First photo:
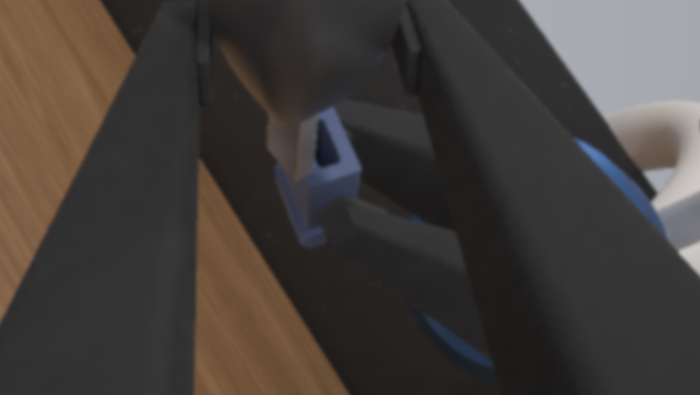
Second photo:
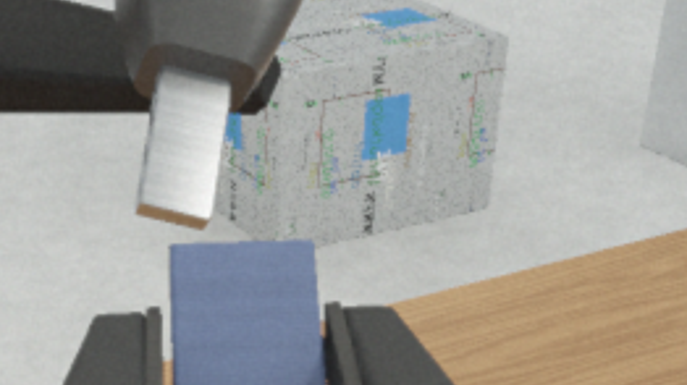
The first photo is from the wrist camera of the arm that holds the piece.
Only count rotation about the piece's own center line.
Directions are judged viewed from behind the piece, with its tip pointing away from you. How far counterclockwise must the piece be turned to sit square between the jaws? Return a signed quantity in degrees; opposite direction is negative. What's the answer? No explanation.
-31
